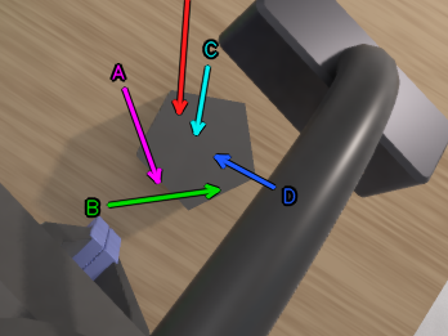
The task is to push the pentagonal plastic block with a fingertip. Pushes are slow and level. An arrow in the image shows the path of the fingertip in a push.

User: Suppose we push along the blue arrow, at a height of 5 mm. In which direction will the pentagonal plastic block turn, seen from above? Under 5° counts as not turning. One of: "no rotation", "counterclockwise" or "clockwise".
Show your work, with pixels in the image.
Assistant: The push goes from [273, 187] to [216, 156].
In the image, it goes mostly left.
The center of mass is at [196, 145].
The push's line passes through the center of mass.
Pushing left, through the center of mass, slides it with almost no turn.
Answer: no rotation
